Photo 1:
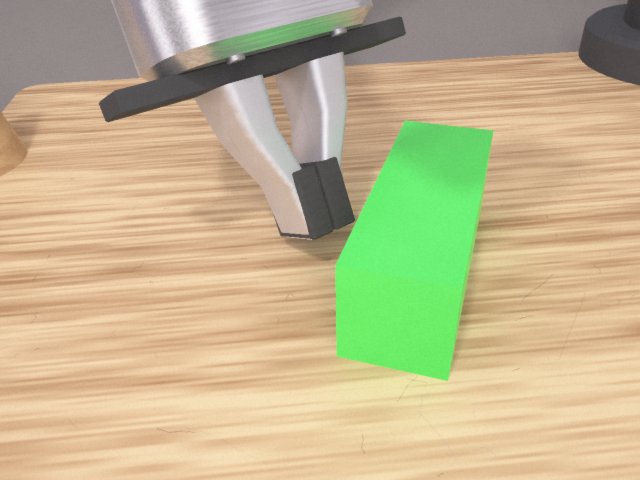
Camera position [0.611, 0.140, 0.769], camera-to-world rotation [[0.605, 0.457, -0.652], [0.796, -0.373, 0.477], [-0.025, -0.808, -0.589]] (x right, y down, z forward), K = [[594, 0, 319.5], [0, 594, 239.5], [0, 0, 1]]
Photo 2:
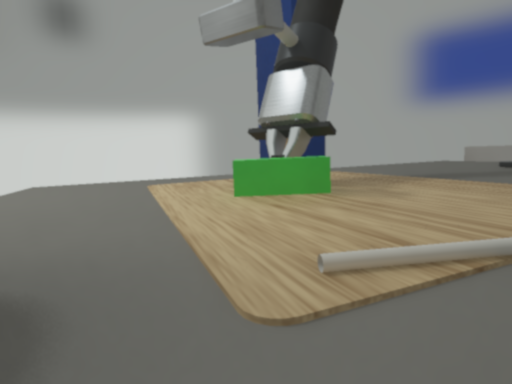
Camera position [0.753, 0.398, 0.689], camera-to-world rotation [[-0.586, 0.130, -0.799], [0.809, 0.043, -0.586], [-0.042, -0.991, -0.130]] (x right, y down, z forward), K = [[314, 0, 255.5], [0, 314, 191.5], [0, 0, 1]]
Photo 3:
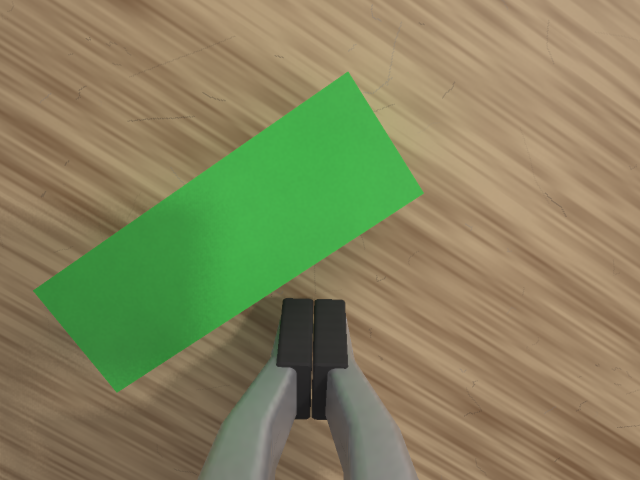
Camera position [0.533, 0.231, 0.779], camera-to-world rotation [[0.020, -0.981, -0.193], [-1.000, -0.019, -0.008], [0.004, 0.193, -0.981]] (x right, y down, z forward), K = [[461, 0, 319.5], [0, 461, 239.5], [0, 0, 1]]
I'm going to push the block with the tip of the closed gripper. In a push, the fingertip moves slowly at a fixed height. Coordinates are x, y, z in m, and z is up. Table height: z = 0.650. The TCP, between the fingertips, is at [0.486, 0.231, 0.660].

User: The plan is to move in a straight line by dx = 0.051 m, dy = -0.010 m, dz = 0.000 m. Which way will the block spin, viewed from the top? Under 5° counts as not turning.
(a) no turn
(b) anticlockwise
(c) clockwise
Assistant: b
